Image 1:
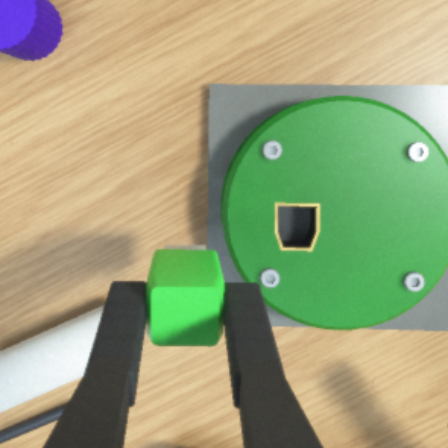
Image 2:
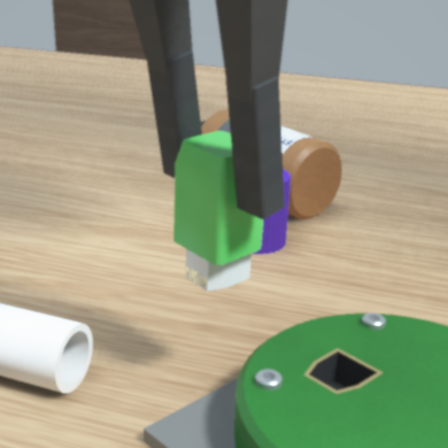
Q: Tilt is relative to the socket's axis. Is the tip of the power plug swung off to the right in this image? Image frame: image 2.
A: No.

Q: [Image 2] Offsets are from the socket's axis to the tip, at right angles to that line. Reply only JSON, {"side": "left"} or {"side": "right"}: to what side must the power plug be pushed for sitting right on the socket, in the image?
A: {"side": "right"}

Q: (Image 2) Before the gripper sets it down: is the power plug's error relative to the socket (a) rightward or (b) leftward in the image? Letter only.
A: b

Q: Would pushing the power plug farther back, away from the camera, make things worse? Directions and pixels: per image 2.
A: Yes

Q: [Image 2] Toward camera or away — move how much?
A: 16.5 mm toward the camera.

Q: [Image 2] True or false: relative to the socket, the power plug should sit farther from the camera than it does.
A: False
